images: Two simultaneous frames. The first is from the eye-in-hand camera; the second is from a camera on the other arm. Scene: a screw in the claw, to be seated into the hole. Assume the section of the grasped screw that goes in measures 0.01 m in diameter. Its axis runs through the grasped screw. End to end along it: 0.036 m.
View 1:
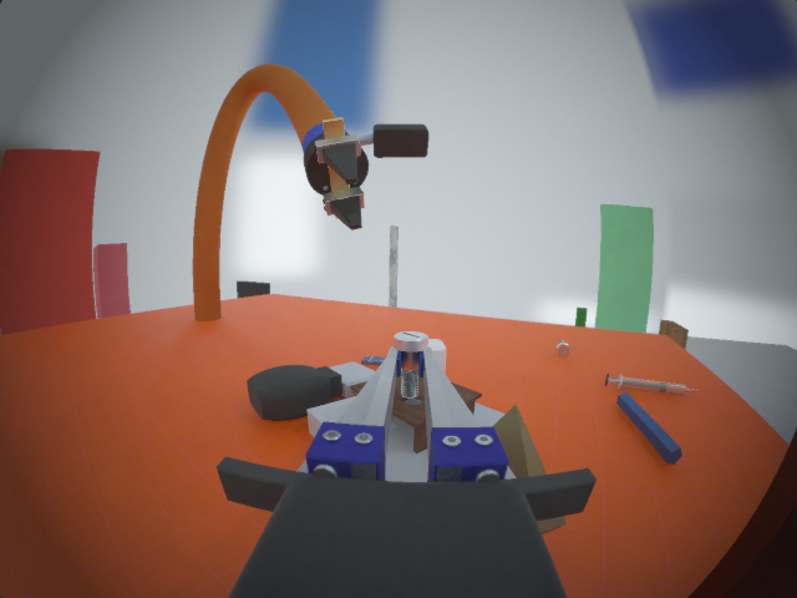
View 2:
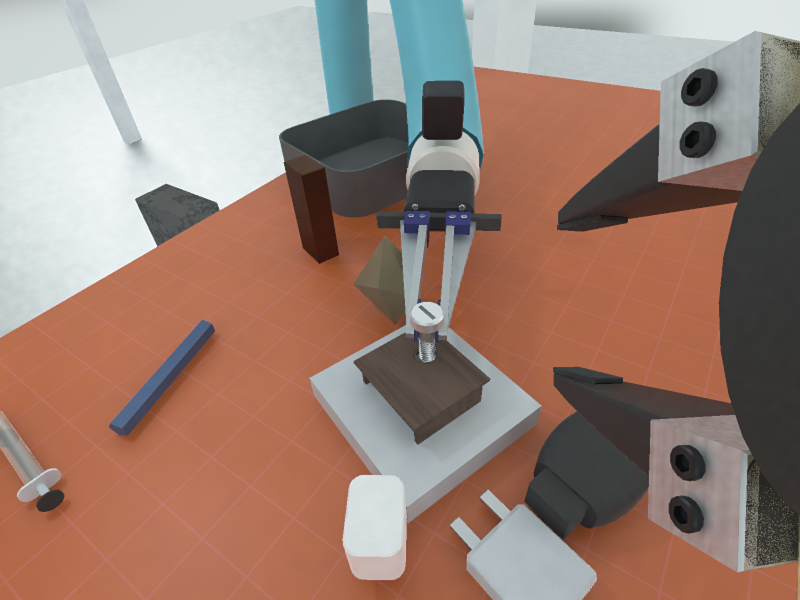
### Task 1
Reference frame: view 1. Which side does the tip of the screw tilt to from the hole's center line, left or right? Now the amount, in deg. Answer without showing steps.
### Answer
0°
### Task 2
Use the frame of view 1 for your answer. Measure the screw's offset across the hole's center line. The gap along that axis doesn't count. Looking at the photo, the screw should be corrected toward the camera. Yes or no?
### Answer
Yes
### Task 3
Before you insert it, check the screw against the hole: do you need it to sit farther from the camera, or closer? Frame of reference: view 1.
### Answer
Closer
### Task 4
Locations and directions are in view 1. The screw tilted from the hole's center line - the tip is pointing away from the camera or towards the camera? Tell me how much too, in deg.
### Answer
0°
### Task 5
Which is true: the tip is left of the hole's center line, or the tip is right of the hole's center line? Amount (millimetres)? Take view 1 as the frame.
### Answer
2 mm left
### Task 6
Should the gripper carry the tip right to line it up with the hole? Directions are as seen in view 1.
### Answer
Yes
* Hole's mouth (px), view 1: (413, 399)
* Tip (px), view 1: (409, 395)
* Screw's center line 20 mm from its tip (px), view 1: (410, 363)
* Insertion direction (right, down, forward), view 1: [-0.02, 0.99, 0.14]
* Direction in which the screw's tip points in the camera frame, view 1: [-0.01, 0.99, 0.13]
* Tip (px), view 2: (427, 356)
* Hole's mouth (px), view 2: (424, 354)
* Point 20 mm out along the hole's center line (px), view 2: (423, 331)
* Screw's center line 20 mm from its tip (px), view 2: (427, 333)
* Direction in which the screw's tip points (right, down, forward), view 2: [0.04, 0.74, 0.67]
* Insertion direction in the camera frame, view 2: [0.05, 0.75, 0.66]
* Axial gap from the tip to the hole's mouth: 1 mm
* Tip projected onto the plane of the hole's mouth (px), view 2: (427, 357)
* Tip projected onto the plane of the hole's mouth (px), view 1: (409, 397)
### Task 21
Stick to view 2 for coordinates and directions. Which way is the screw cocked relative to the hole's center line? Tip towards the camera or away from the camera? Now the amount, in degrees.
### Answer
0°
